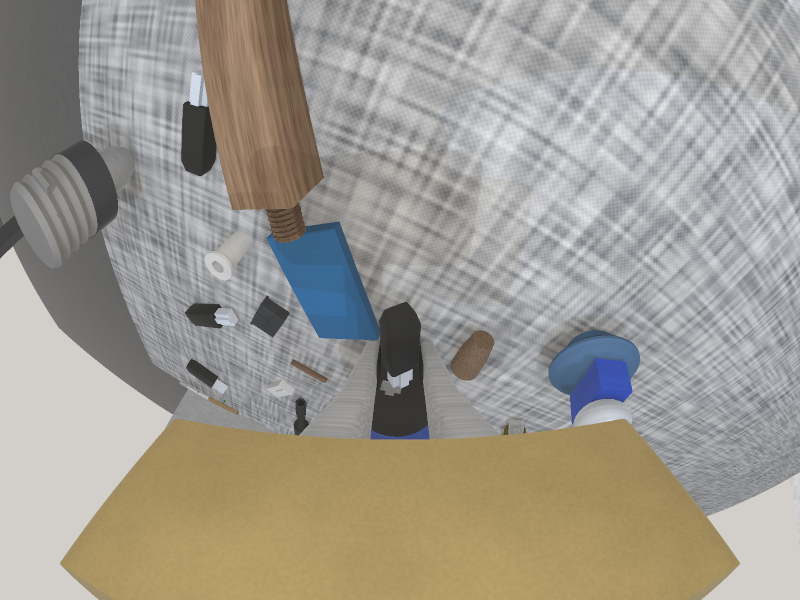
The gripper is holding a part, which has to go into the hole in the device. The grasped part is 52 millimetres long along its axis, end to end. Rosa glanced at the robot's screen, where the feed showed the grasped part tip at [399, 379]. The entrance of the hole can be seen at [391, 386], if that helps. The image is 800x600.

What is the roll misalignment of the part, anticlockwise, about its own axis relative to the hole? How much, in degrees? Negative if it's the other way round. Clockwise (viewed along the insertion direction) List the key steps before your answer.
Across its tip, its midline runs from [390, 383] to [409, 375]
Matched to the hole, that would run from [389, 377] to [410, 381]
So it's rolled about 41° anticlockwise
=> 41
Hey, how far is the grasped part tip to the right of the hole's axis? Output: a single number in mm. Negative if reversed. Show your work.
Tip at [399, 379], hole at [391, 386]
Gap along the axis ≈ 10.6 mm
Pushed straight in, it lands at [399, 389]
Its miss has a component of 8.6 px to the right
Scale that way ≈ 1.75 px/mm
Offset = 8.6 / 1.75 = 4.9 mm
=> 4.9
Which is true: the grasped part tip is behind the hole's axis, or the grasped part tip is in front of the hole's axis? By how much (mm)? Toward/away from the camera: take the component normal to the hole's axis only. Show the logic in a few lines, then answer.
Tip at [399, 379], hole at [391, 386]
Gap along the axis ≈ 10.6 mm
Pushed straight in, it lands at [399, 389]
Its miss has a component of 2.6 px toward the viewer
Scale that way ≈ 1.48 px/mm
Offset = 2.6 / 1.48 = 1.8 mm
=> In front, 1.8 mm
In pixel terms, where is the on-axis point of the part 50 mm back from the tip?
[399, 316]
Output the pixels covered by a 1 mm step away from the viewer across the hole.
1.5
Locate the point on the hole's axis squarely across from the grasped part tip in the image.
[390, 376]
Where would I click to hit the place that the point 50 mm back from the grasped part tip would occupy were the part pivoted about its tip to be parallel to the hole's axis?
[400, 316]
